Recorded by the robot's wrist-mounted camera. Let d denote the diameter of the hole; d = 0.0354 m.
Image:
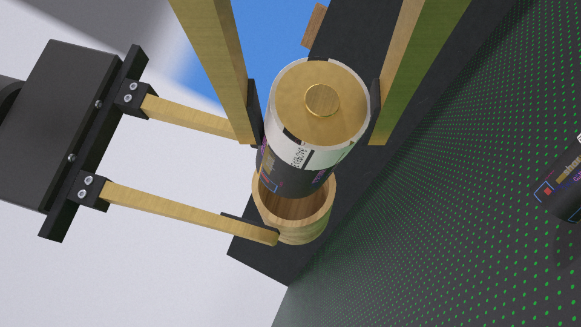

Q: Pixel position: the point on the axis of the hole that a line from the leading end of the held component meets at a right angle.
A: (292, 170)
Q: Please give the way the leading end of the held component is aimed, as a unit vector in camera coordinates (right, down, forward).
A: [-0.15, 0.31, 0.94]
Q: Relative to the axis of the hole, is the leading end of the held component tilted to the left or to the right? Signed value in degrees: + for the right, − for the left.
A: -10
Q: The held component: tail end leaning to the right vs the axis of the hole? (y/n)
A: Yes
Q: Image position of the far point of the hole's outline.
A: (290, 151)
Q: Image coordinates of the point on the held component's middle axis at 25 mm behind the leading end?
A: (302, 142)
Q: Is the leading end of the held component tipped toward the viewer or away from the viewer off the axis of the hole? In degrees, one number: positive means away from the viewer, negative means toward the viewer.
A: 1
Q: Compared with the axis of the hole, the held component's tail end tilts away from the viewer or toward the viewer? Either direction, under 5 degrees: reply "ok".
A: ok
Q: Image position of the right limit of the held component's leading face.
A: (328, 162)
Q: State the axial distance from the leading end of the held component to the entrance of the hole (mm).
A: 23.7
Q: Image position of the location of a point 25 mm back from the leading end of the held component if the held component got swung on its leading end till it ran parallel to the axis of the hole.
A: (290, 142)
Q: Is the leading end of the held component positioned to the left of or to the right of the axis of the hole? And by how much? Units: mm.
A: 0.3 mm right
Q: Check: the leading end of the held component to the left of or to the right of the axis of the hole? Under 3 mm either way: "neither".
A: neither
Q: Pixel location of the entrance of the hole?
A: (293, 185)
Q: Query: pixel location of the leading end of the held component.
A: (292, 163)
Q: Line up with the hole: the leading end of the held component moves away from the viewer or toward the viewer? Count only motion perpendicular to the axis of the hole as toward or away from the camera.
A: Toward
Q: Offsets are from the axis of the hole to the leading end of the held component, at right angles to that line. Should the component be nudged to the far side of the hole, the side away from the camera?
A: No
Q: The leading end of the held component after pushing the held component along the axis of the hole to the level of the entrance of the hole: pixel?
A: (293, 178)
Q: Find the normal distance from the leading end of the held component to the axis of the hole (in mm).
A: 3.5
